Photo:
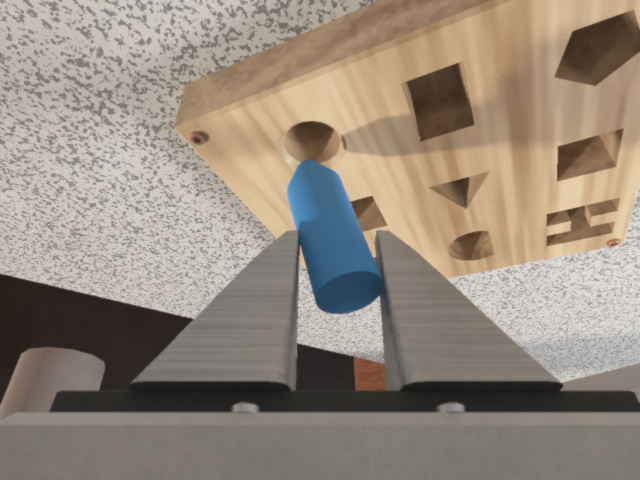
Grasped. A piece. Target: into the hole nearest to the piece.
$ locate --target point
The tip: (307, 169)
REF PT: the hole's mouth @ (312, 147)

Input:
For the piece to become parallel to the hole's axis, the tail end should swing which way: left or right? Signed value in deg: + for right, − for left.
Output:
-12.8
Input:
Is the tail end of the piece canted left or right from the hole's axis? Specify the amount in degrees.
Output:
right, 12.8°
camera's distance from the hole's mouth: 14.1 cm
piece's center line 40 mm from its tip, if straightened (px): (305, 282)
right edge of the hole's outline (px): (340, 148)
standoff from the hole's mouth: 10.3 mm
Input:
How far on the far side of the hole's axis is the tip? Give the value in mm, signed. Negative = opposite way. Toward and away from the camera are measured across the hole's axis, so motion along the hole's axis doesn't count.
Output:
-0.8
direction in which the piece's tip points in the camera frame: [-0.23, -0.72, 0.66]
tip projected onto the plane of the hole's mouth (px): (308, 145)
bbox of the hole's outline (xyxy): [283, 125, 340, 167]
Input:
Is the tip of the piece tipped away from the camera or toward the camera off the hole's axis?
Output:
away
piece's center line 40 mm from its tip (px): (340, 267)
